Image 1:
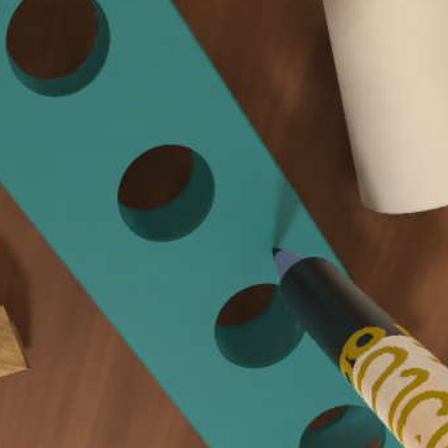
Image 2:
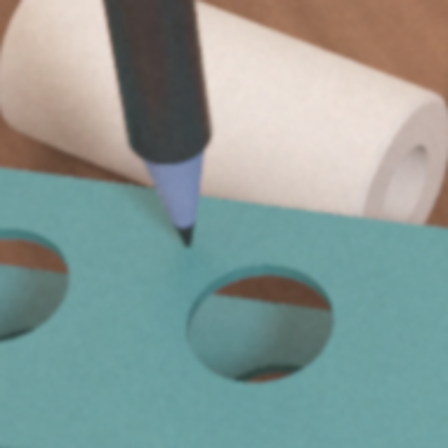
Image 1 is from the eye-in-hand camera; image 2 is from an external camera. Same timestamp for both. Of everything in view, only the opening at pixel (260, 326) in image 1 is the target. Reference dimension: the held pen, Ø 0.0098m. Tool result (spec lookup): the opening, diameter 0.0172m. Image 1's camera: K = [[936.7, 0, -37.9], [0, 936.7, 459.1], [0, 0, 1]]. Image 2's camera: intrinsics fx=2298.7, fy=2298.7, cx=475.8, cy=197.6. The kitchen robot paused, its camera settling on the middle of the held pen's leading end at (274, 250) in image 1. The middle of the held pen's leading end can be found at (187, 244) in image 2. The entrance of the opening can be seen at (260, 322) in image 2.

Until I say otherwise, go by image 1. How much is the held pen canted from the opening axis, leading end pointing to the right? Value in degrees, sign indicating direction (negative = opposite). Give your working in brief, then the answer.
Leading end at (274, 250)
50 mm back along its center line: (381, 360)
If it were straight, that would be at (371, 360)
The difference has a component of 9.4 px to the right
At about 7.44 px/mm, that's 9.4 / 7.44 = 1.3 mm
Its rear end leans asin(1.3 / 50) = 1° that way, so its leading end points to the left
So: -1
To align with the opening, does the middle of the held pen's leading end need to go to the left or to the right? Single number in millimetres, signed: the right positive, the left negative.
-0.2
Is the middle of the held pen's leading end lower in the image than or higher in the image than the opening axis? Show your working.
Leading end at (274, 250), opening at (260, 326)
Gap along the axis ≈ 0.2 mm
Pushed straight in, it lands at (274, 249)
Its miss has a component of 78.2 px toward the top of the picture
Scale that way ≈ 5.23 px/mm
Offset = 78.2 / 5.23 = 15.0 mm
So: Higher
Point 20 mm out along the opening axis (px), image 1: (289, 370)
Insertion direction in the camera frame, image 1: [0.03, -0.49, 0.87]
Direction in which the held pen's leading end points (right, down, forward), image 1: [0.00, -0.49, 0.87]
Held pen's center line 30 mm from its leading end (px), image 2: (159, 69)
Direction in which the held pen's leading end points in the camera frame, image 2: [0.01, 0.65, 0.76]
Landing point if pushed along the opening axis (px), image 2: (188, 245)
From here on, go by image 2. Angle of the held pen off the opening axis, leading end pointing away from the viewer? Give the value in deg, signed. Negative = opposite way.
-1
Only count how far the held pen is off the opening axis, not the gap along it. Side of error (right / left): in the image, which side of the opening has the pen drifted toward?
Left
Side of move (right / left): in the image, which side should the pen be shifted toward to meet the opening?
Right
